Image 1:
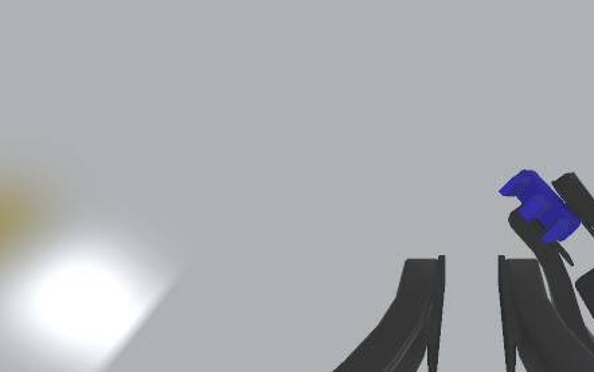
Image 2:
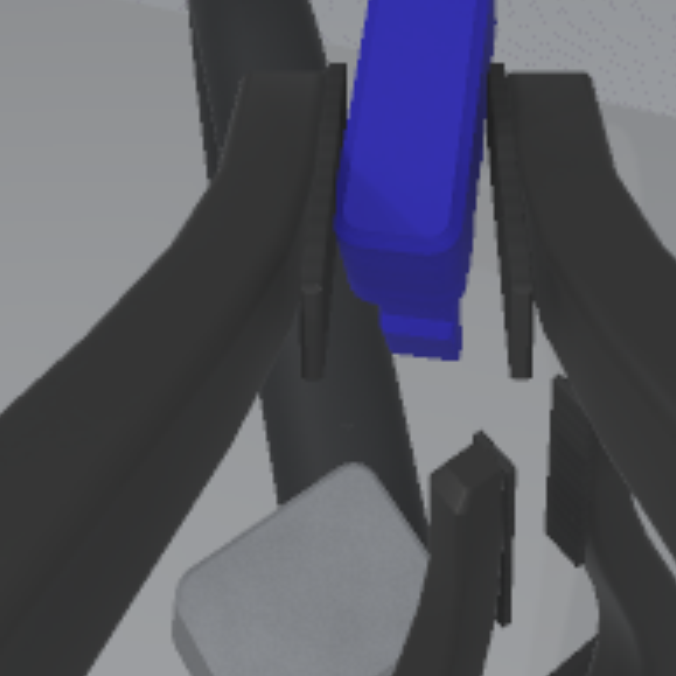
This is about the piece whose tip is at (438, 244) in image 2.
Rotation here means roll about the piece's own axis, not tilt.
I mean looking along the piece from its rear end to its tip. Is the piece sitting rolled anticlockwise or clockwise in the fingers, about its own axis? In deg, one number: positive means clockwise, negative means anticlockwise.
8
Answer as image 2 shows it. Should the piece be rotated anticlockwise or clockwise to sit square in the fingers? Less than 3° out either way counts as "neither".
anticlockwise
